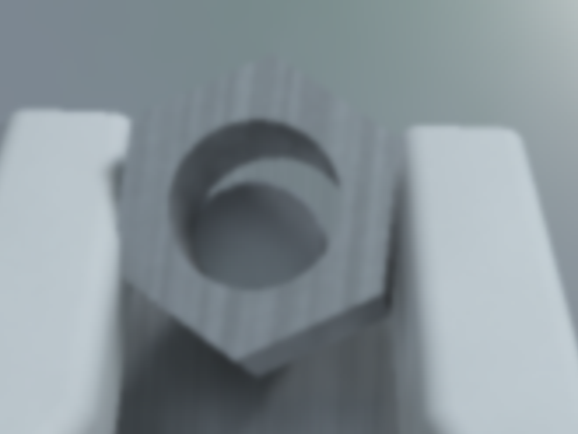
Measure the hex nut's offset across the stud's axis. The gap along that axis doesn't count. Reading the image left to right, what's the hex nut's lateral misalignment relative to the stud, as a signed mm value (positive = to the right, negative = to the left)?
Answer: +1.6 mm
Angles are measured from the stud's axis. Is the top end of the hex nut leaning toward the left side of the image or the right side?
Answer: Left side
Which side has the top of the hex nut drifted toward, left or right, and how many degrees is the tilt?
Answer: Left, 7°
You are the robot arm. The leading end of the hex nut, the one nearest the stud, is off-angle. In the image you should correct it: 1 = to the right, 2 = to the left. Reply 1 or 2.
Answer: 2
